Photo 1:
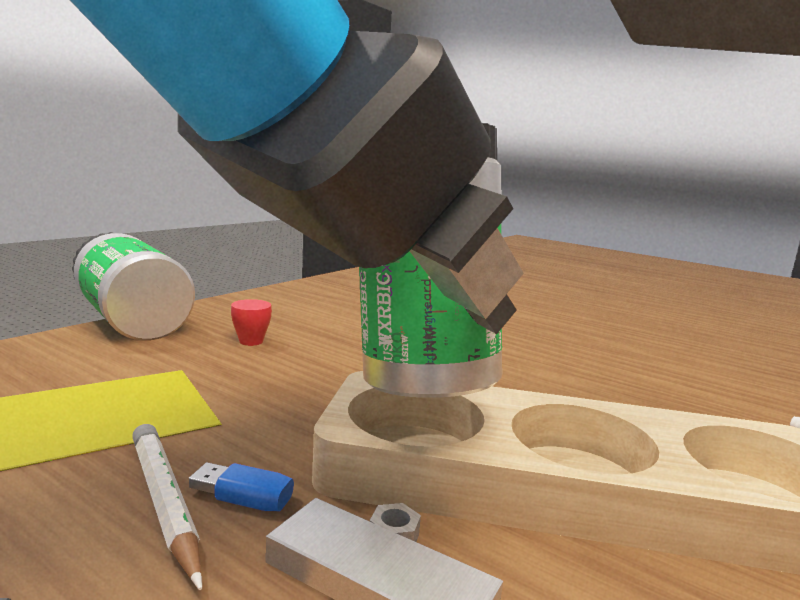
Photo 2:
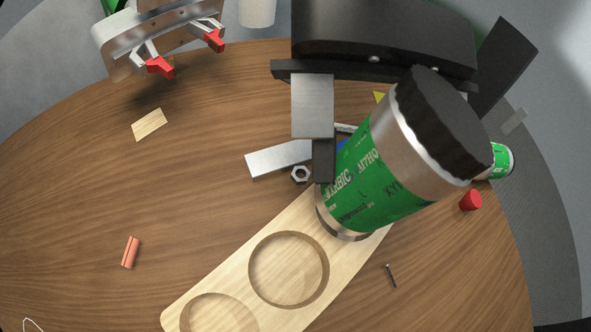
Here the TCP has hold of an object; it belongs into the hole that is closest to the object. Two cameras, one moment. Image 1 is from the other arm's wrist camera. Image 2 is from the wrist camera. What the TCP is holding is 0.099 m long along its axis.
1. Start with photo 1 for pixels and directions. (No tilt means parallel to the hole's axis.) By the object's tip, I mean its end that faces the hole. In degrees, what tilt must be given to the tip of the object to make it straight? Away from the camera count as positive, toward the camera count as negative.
+7°
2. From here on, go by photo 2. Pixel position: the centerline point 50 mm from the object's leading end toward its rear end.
(392, 165)
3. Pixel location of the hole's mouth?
(350, 206)
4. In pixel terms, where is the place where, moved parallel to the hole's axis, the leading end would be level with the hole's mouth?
(341, 206)
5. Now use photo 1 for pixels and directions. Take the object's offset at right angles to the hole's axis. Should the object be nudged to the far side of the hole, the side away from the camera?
Yes
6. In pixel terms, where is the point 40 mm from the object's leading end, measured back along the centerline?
(430, 282)
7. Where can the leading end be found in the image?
(432, 378)
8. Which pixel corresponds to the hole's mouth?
(416, 411)
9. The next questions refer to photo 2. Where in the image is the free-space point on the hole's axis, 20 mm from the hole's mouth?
(360, 197)
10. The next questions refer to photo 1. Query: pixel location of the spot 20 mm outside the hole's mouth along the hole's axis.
(419, 368)
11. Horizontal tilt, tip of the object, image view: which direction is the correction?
Left
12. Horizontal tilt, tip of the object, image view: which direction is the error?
Right
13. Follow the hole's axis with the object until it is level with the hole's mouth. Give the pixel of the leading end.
(428, 419)
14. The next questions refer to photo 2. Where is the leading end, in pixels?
(349, 198)
